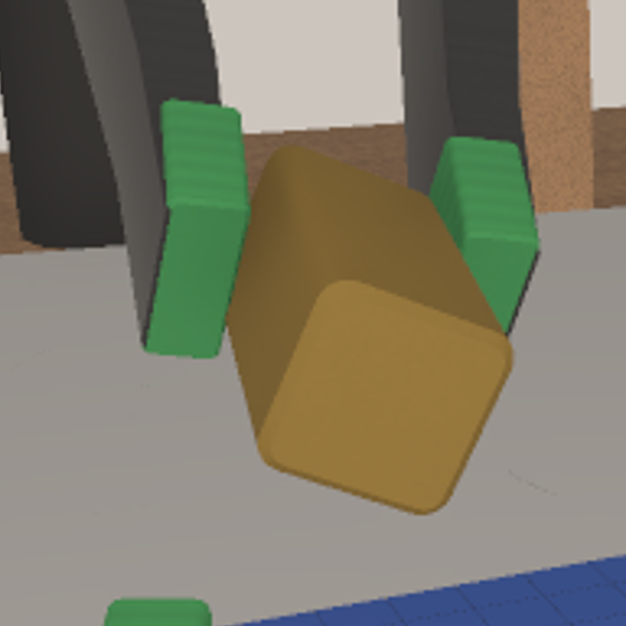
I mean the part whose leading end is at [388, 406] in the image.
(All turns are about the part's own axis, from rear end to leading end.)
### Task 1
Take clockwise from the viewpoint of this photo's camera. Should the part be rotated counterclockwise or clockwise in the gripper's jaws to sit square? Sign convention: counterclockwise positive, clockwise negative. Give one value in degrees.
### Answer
14
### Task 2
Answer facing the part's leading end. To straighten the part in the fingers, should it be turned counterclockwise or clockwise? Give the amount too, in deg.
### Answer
14 deg counterclockwise
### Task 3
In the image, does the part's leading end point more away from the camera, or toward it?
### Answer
toward
